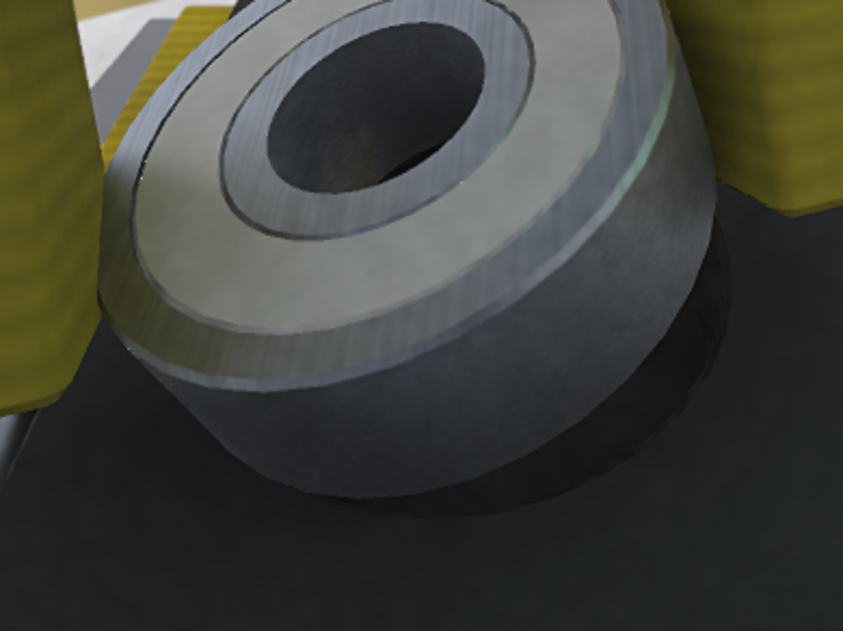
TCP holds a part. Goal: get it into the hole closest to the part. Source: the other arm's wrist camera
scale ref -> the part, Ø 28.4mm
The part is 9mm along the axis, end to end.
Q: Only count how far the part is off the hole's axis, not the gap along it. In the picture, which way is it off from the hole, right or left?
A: left

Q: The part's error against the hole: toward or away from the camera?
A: Toward

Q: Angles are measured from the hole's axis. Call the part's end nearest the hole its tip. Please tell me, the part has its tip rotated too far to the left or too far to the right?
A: Too far to the right.

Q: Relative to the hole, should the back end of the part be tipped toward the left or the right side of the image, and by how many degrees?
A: Toward the right side, 18 degrees

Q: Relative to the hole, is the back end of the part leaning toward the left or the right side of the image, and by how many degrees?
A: Toward the left side, 18 degrees

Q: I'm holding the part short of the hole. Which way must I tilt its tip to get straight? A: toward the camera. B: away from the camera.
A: A

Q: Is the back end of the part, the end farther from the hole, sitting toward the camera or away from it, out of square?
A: Toward the camera

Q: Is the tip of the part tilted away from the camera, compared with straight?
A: Yes
